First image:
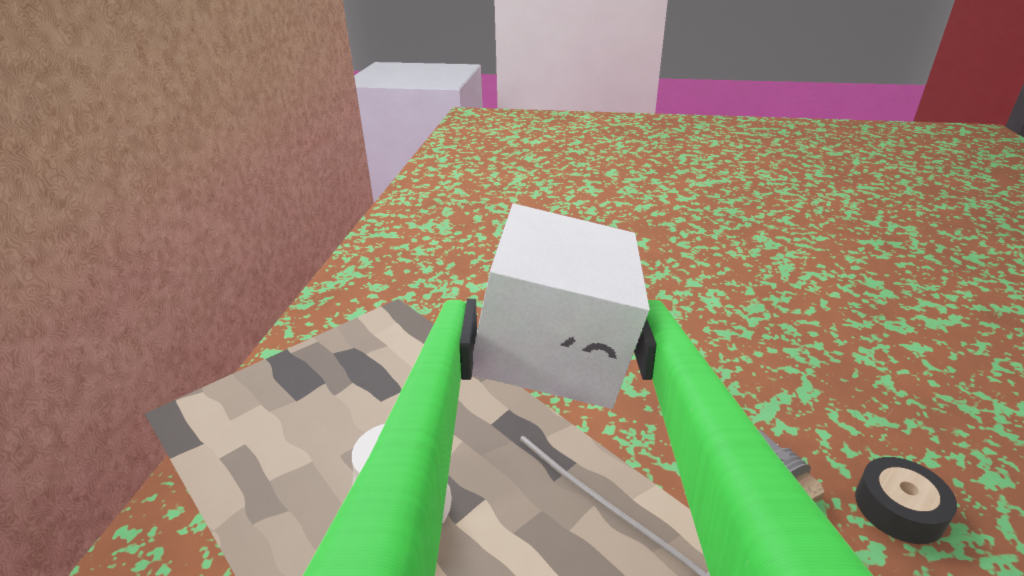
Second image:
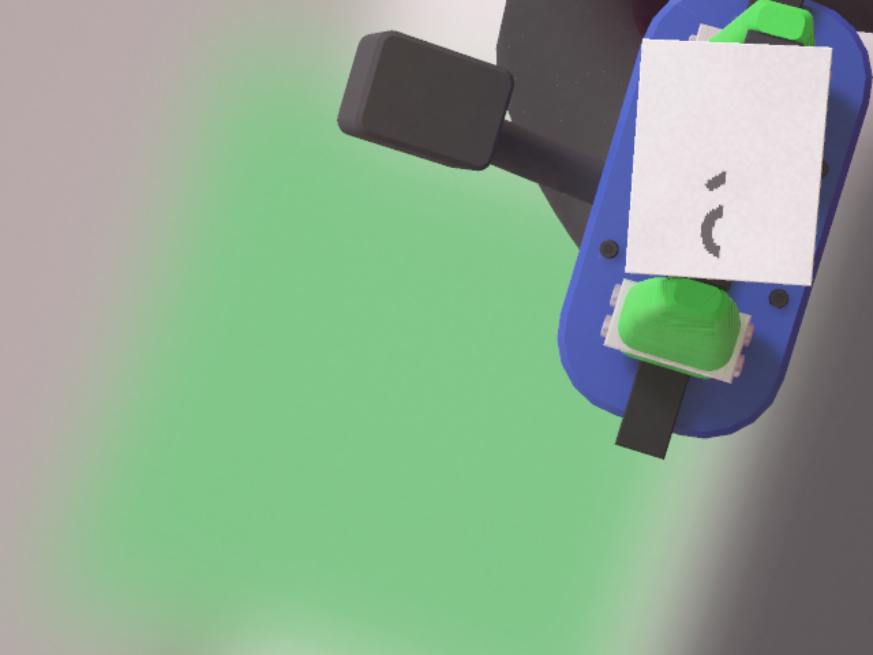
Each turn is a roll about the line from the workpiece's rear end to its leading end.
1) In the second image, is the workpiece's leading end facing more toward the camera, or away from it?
Toward

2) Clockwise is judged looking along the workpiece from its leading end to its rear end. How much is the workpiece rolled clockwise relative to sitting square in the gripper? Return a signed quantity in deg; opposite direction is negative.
-12
